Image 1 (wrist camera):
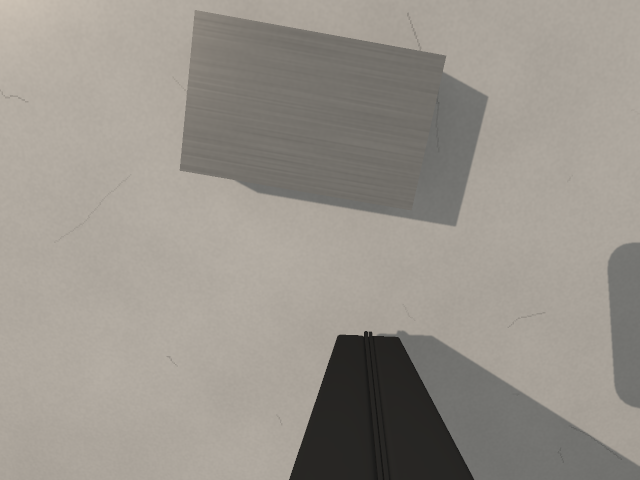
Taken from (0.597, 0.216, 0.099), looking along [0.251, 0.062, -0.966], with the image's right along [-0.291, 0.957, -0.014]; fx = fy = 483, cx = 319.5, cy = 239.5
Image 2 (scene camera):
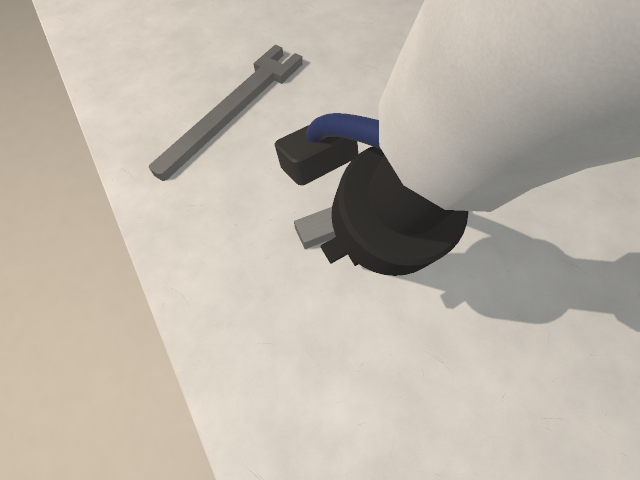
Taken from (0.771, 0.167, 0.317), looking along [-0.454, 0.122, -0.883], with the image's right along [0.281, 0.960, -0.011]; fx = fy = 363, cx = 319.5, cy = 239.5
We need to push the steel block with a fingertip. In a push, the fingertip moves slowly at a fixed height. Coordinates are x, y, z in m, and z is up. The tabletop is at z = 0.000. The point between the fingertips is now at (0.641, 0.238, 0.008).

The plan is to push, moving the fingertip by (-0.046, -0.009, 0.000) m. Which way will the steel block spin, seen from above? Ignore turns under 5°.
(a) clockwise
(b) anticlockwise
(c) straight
b

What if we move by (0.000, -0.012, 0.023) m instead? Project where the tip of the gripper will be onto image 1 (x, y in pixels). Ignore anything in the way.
(306, 402)
